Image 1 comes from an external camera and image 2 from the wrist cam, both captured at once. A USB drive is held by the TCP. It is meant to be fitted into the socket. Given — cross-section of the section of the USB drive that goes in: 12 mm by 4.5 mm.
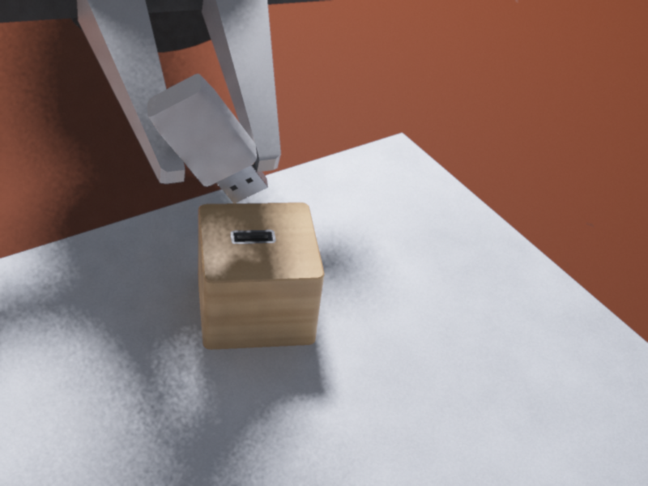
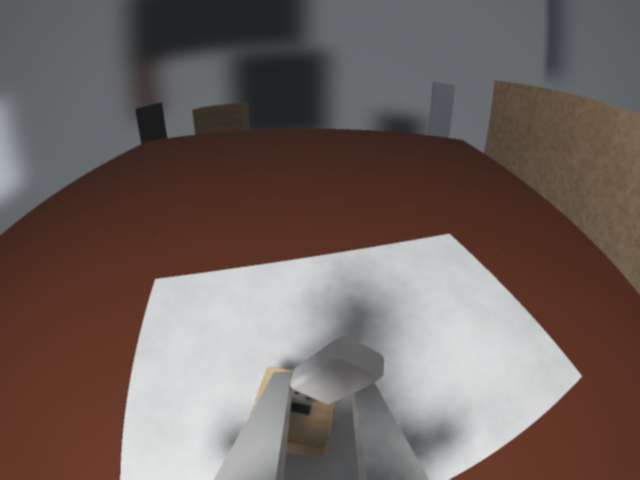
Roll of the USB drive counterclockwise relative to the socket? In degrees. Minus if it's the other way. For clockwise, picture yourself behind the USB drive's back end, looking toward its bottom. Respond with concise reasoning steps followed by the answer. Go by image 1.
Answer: Across its bottom, its midline runs from [233, 199] to [268, 183]
Matched to the socket, that would run from [233, 200] to [268, 182]
So it's rolled about 2° clockwise
Answer: -2
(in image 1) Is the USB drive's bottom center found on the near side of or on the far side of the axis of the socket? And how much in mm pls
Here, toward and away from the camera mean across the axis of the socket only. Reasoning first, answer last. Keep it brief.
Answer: Image 1: bottom at [250, 191], socket at [253, 236]
Image 2: bottom at [296, 394], socket at [296, 407]
Let g be the gap along the axis, d the offset away from image 1's camera, and s the offset to the right in image 1
s ≈ -1.5 mm
In image 1 it looks 13.6 mm out along the axis: 0.75 g + 0.66 d = 13.6
In image 2 it looks 5.4 mm out along the axis: 0.36 g - 0.8 d + 0.48 s = 5.4
Solving: g = 17.8 mm, d = 0.4 mm
Answer: far side, 0.4 mm
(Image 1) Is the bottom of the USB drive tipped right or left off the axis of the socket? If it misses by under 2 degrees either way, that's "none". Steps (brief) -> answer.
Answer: Bottom at [250, 191]
30 mm back along its center line: [196, 123]
If it were straight, that would be at [255, 106]
The difference has a component of 58.1 px left
At about 3.62 px/mm, that's 58.1 / 3.62 = 16.0 mm
Its back end leans asin(16.0 / 30) = 32° that way, so its bottom points right
Answer: right
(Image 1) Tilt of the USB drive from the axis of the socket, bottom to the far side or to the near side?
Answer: far side
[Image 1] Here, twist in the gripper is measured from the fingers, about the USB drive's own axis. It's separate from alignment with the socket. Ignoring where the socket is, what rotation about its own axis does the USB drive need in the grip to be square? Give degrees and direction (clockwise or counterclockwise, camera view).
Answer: 13° counterclockwise
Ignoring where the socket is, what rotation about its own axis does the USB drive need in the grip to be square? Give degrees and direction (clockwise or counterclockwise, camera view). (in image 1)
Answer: 13° counterclockwise
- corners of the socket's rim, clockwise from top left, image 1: [233, 232], [271, 231], [273, 241], [234, 242]
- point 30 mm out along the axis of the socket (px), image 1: [257, 159]
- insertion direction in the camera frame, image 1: [-0.10, 0.74, 0.66]
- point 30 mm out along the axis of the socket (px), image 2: [290, 379]
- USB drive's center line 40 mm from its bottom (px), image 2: [360, 358]
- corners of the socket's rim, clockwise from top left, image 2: [285, 400], [311, 405], [308, 414], [282, 409]
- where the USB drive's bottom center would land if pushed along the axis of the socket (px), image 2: [299, 409]
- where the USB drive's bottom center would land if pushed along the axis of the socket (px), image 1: [248, 235]
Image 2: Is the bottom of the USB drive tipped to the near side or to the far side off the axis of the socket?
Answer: far side
